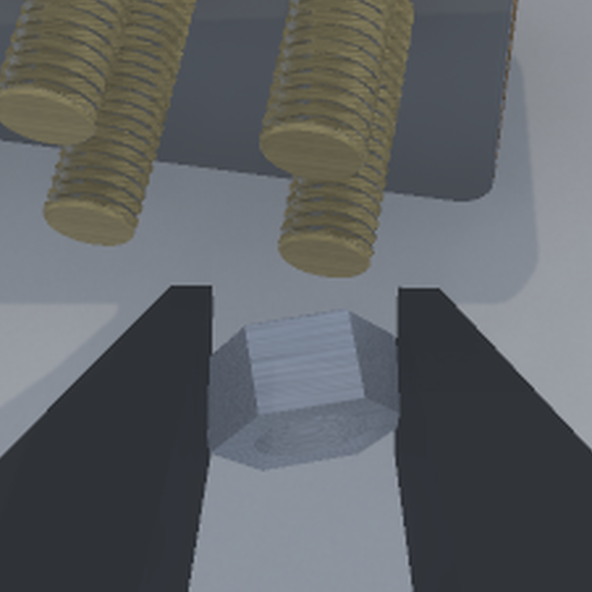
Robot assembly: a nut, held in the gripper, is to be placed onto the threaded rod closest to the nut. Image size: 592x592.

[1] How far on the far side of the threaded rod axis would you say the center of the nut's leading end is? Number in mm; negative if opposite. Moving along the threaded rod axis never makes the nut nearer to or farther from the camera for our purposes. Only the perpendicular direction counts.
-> -7
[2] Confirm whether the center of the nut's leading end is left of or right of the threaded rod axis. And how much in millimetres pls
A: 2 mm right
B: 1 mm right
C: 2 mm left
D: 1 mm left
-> D
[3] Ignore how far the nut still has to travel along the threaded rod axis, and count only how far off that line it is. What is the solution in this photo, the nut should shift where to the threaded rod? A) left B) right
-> B
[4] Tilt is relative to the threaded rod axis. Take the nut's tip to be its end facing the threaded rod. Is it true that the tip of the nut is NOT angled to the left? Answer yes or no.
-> no
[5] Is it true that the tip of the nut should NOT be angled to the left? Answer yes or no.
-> yes
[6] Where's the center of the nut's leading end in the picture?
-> (296, 348)
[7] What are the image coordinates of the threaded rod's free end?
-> (323, 259)
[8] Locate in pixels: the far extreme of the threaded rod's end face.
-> (320, 277)
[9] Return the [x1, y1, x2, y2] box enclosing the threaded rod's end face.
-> [277, 238, 369, 279]
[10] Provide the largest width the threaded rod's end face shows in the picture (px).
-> 94
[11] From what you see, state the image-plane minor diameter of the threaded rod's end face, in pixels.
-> 37
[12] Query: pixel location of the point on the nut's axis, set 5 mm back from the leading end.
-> (305, 399)
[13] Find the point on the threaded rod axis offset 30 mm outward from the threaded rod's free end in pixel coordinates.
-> (266, 555)
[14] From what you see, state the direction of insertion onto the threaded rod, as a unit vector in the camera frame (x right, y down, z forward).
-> [0.15, -0.85, 0.50]
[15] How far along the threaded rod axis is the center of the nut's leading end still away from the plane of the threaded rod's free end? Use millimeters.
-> 13 mm
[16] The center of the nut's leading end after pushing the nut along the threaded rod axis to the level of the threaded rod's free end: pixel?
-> (319, 227)
